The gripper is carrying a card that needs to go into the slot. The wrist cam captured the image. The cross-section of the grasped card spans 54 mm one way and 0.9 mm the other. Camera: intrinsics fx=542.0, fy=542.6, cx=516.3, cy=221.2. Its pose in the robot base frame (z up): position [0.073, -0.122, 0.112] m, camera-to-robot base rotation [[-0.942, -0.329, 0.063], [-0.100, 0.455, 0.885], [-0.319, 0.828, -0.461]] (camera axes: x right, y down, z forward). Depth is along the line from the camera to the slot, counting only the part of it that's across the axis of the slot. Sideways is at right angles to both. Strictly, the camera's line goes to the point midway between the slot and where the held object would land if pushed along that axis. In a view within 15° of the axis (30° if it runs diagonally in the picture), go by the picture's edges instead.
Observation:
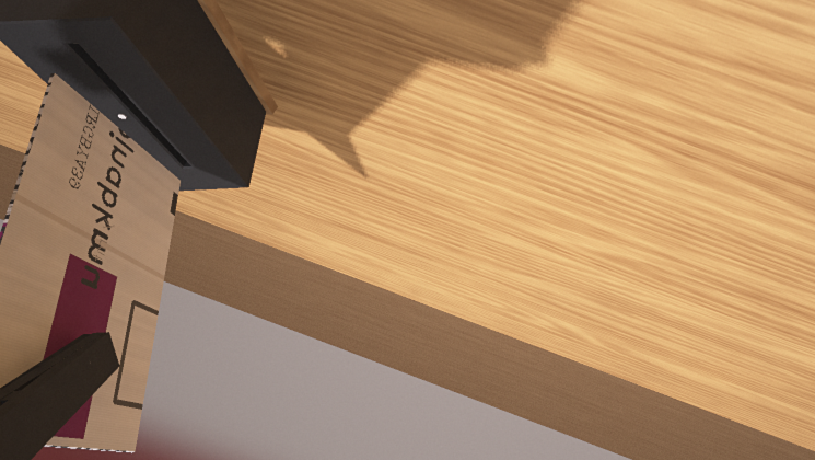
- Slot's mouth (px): [137, 115]
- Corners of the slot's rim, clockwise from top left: [66, 44], [77, 44], [190, 167], [183, 167]
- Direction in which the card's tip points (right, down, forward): [-0.12, -0.89, 0.43]
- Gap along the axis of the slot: 9.1 mm
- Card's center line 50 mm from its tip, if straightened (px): [65, 292]

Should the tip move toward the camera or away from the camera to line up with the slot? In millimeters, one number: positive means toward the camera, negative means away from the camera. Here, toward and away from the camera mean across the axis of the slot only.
-1.6

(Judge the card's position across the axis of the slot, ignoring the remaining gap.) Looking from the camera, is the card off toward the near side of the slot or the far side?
Near side

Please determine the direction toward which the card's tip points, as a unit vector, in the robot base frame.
[0.44, -0.01, -0.90]

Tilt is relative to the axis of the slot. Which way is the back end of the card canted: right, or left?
It's canted right.

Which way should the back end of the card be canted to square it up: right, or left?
It should be canted left.

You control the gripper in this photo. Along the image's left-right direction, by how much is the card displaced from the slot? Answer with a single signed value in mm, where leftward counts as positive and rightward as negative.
+1.1 mm

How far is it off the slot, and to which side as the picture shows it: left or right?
1.1 mm to the left

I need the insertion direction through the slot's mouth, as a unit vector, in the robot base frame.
[0.37, 0.04, -0.93]

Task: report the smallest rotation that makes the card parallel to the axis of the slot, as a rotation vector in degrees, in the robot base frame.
[3, 4, 1]

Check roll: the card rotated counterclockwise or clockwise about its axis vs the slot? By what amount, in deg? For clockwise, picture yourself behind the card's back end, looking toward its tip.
Counterclockwise, 1 degree

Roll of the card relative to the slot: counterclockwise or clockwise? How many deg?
Counterclockwise, 1 degree

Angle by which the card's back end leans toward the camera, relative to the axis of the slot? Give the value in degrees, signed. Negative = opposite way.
0
